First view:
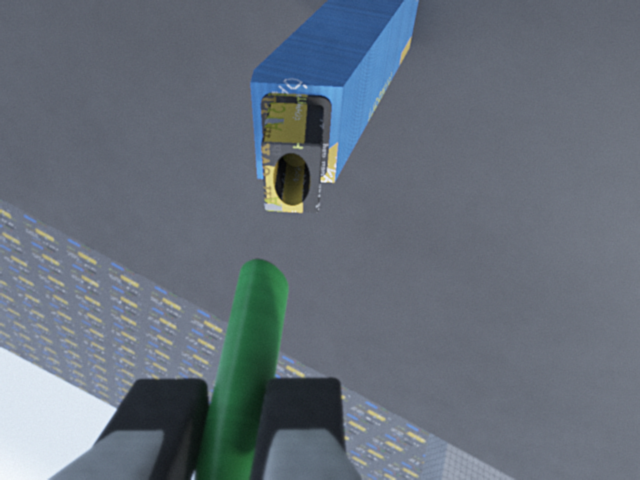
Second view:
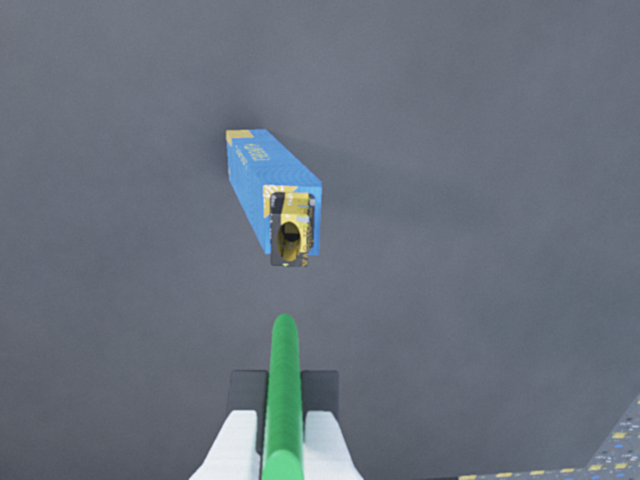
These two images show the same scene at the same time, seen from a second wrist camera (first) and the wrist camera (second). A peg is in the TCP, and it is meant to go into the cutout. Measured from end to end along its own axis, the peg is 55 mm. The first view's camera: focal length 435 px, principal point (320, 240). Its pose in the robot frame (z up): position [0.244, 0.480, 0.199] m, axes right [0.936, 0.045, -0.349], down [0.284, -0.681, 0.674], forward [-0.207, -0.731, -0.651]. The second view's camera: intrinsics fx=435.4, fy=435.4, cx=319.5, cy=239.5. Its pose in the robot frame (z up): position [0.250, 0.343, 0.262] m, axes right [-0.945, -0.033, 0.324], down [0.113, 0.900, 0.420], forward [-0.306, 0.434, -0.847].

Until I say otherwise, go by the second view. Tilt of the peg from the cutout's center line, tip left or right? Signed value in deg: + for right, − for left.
-3
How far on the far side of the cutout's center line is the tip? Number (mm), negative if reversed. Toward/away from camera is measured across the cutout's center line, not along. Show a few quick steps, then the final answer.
The second view: tip at (285, 335), cutout at (289, 241)
The first view: tip at (265, 281), cutout at (291, 180)
Let g be the gap along the axis, d the offset away from the second view's camera, and s the offset to the right in the second view
s ≈ 2.9 mm
In the second view it looks 27.7 mm out along the axis: 0.44 g + 0.9 d - 0.02 s = 27.7
In the first view it looks 16.1 mm out along the axis: 0.64 g - 0.77 d - 0.03 s = 16.1
Solving: g = 39.3 mm, d = 11.6 mm
Answer: 11.6
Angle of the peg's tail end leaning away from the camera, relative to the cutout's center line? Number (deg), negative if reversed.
-11
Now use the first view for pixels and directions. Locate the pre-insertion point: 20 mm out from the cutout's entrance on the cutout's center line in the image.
(285, 242)
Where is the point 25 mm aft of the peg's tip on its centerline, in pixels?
(232, 455)
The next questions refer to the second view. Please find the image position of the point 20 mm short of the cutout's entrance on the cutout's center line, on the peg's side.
(284, 268)
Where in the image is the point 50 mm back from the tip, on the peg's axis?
(283, 464)
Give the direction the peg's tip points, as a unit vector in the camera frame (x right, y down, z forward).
[-0.07, -0.27, 0.96]
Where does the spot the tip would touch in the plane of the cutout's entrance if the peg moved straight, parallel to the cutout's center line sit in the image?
(293, 269)
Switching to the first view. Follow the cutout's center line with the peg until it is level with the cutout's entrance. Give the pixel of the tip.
(284, 138)
